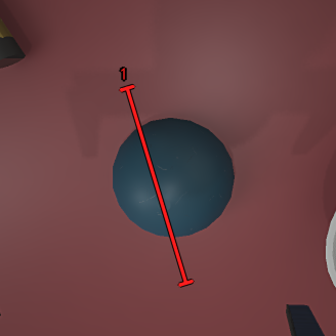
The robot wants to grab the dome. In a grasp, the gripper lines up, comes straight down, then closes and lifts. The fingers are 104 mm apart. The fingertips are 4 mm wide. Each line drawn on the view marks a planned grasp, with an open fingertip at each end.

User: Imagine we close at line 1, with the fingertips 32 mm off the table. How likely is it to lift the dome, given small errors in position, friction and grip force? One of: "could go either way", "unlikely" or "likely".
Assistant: unlikely
